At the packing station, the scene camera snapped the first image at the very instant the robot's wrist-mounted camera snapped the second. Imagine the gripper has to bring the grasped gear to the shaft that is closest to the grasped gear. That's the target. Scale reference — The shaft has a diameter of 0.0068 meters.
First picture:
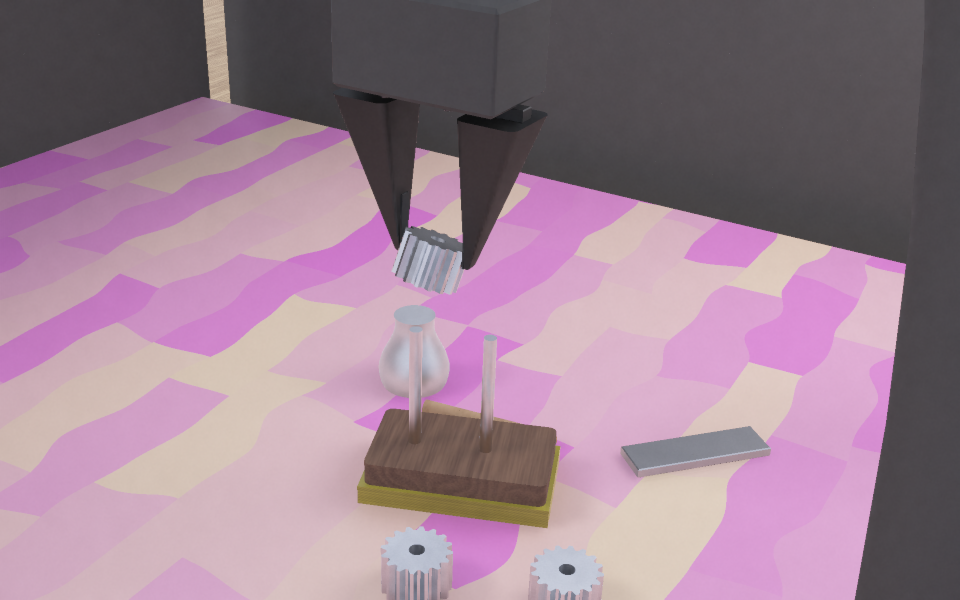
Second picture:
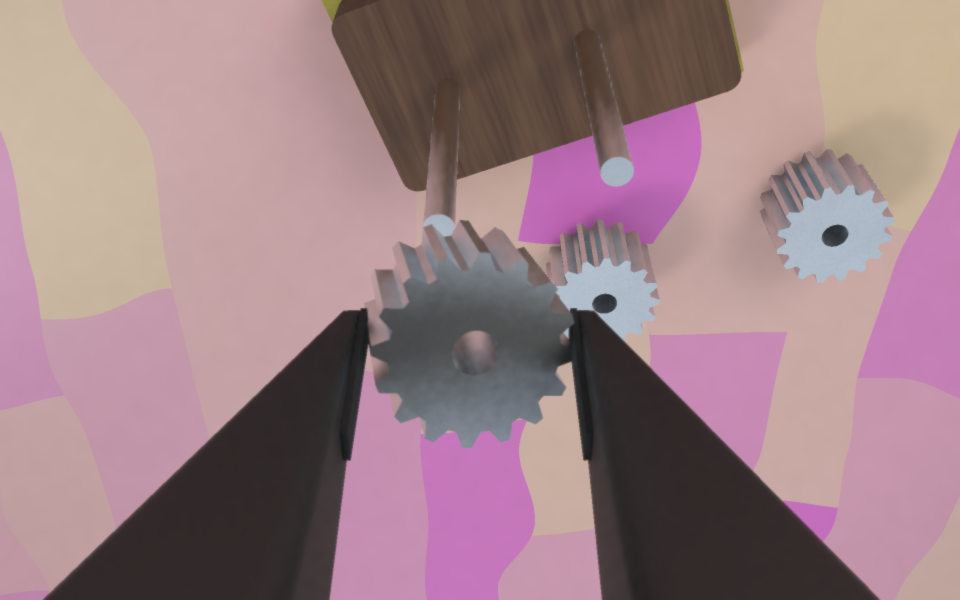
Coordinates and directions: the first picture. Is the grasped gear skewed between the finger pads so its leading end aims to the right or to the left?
Left

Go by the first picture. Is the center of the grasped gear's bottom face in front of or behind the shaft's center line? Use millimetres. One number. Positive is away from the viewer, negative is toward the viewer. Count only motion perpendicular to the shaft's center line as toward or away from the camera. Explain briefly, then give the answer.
The first picture: leading end at (424, 280), shaft at (416, 329)
The second picture: leading end at (456, 310), shaft at (439, 228)
Let g be the gap along the axis, d the offset away from the first picture's camera, and s the offset to the right in the first picture
s ≈ 3.8 mm
In the first picture it looks 24.6 mm out along the axis: 0.87 g + 0.49 d = 24.6
In the second picture it looks 15.0 mm out along the axis: 0.53 g - 0.68 d - 0.5 s = 15.0
Solving: g = 29.4 mm, d = -2.0 mm
Answer: -2.0

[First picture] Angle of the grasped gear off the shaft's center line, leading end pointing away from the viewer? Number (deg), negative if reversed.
-11
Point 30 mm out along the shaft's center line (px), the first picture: (416, 277)
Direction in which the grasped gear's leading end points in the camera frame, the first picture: [-0.33, 0.91, 0.26]
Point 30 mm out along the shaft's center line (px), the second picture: (433, 314)
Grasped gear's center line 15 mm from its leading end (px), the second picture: (468, 338)
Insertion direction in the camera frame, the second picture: [0.00, -0.59, 0.81]
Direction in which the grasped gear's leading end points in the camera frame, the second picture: [-0.16, -0.31, 0.94]
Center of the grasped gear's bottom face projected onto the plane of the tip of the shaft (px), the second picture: (459, 226)
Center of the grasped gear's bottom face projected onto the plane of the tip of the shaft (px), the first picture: (423, 331)
